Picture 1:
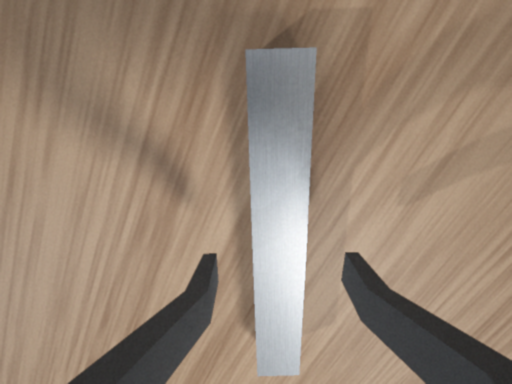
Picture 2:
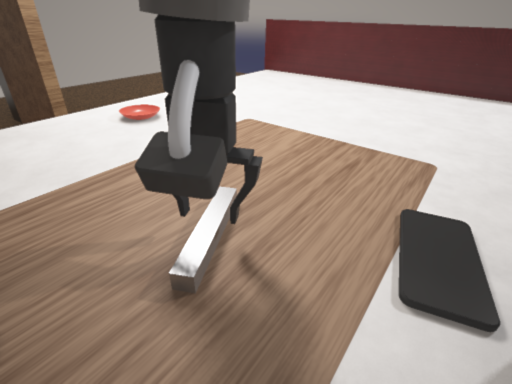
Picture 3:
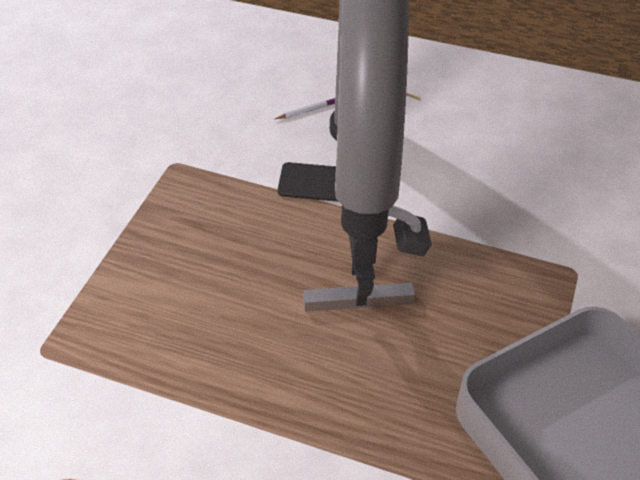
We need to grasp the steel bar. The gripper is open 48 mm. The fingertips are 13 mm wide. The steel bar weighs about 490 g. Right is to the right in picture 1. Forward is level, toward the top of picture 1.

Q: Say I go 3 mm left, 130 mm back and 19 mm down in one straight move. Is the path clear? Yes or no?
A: Yes
